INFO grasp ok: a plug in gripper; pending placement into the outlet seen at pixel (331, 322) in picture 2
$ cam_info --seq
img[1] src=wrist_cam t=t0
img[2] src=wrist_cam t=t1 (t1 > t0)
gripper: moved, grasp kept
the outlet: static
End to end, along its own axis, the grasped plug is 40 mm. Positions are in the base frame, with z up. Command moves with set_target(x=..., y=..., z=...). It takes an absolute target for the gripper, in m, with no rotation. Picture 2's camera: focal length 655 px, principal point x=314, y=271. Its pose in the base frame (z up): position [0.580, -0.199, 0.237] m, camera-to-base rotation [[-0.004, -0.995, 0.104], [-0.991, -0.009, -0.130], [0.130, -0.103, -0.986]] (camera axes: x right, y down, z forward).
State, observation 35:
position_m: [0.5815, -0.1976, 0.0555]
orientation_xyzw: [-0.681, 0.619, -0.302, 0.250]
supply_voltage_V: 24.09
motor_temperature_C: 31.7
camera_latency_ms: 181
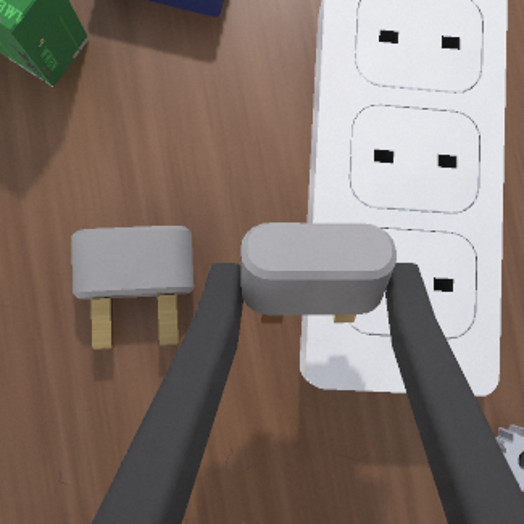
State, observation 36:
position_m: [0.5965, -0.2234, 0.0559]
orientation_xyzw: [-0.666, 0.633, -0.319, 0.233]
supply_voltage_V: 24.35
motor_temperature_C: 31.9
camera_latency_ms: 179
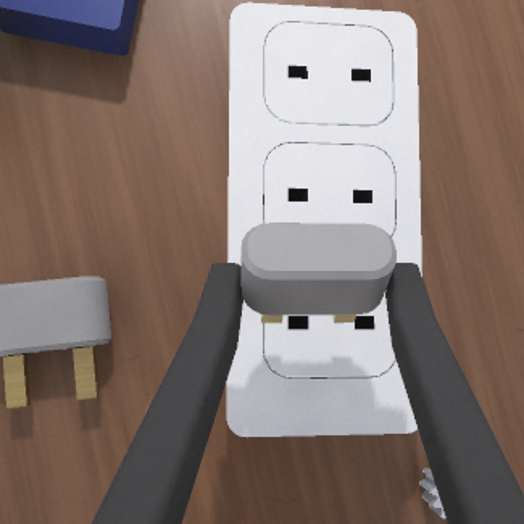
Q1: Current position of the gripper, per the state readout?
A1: [0.5965, -0.2234, 0.0559]
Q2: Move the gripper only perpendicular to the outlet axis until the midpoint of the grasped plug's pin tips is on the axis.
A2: set_target(x=0.5954, y=-0.2329, z=0.0559)
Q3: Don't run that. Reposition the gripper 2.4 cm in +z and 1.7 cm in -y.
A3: set_target(x=0.5965, y=-0.2404, z=0.0799)
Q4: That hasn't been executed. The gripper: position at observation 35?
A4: [0.5815, -0.1976, 0.0555]
